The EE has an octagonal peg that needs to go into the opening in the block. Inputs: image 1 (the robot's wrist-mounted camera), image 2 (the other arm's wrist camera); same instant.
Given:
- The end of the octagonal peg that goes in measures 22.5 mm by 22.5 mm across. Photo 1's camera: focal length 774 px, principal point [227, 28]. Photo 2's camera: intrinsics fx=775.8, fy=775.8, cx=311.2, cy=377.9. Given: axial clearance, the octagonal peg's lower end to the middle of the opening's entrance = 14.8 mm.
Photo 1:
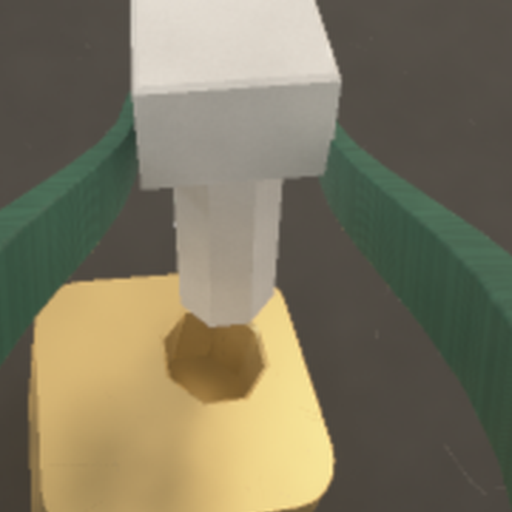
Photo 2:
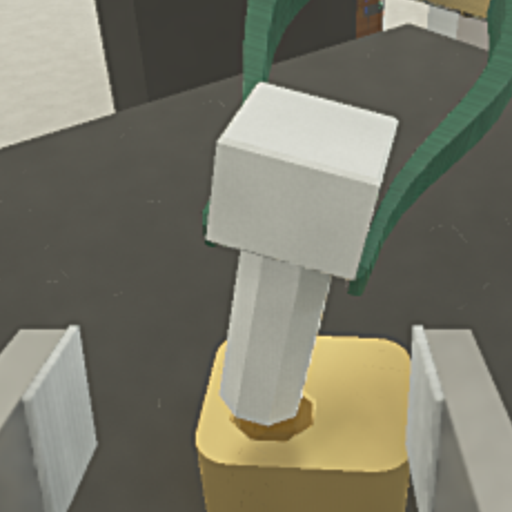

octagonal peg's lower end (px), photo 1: [225, 282]
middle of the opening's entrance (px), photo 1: [214, 351]
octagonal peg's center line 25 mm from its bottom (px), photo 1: [225, 218]
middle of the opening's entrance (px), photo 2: [273, 410]
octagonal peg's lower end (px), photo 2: [261, 394]
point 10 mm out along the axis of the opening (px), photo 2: [272, 386]
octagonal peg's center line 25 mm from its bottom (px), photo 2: [274, 327]
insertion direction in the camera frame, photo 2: [0.01, 0.74, 0.67]
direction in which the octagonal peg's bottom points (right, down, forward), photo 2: [-0.19, 0.73, 0.66]
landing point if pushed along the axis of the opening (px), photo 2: [263, 430]
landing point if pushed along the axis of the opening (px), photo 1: [214, 318]
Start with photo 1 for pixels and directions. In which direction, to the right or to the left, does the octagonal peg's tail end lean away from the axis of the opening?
left
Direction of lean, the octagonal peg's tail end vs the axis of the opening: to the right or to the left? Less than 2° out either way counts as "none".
left
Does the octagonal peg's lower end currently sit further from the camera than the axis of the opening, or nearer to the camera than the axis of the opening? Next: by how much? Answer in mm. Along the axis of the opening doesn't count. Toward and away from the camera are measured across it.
further, 9 mm
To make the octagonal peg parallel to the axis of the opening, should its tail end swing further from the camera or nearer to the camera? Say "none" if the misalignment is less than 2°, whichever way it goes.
further
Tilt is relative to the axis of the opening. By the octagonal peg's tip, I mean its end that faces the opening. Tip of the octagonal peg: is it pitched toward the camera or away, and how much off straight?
Away, 5.9°
